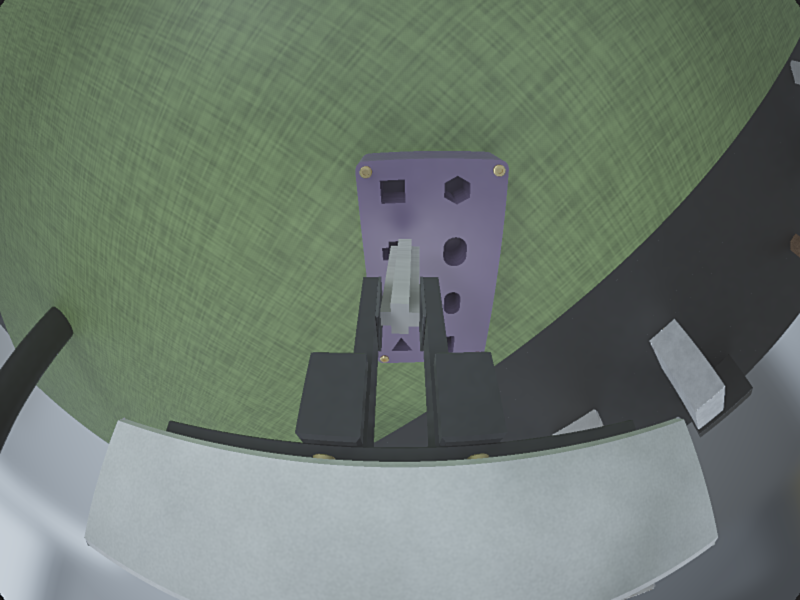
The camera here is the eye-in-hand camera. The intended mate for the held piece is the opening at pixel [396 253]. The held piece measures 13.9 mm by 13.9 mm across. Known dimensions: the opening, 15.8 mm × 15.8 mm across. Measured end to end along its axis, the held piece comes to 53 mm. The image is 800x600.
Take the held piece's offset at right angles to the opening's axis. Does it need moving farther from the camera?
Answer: Yes.

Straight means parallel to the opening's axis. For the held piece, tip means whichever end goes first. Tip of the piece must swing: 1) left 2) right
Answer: 1

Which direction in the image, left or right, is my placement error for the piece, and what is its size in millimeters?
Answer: Right, 5 mm

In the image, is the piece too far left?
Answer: No
